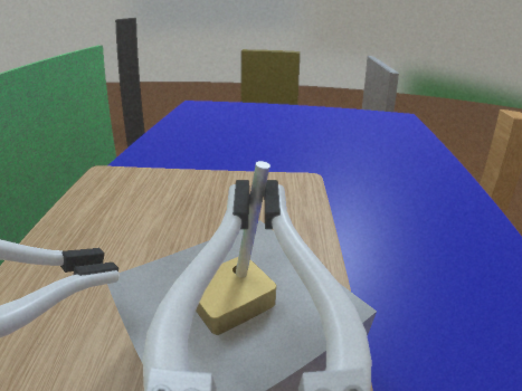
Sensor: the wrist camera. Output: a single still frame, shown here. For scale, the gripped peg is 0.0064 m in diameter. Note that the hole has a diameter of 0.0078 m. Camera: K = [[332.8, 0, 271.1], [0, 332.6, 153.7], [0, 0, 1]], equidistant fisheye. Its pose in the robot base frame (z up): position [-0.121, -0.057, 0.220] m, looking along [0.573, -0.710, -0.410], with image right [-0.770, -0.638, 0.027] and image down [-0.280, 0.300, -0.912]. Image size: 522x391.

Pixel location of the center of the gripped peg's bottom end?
(241, 273)
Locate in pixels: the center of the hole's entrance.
(239, 269)
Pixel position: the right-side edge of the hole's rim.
(246, 269)
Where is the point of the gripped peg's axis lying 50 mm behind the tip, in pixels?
(256, 199)
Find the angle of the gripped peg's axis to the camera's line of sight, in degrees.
45°
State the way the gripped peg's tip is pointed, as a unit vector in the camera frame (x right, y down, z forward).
[-0.19, 0.89, 0.40]
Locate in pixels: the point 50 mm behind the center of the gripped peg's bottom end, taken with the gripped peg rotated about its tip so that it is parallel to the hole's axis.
(238, 197)
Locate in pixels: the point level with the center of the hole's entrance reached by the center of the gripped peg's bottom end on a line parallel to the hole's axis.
(241, 274)
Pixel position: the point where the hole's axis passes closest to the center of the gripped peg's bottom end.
(239, 268)
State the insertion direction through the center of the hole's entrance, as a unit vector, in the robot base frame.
[0.00, 0.00, -1.00]
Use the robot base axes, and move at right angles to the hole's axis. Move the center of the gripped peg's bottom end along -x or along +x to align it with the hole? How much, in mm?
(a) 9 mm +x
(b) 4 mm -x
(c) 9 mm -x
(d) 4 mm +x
d
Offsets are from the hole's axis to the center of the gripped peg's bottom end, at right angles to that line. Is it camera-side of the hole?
Yes.
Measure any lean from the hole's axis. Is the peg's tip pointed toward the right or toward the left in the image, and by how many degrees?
Toward the left, 9°
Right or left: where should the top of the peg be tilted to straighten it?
left
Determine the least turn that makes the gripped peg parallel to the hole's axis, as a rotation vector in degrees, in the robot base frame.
[-6, 7, 0]
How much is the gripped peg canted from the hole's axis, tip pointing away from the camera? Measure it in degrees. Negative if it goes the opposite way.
1
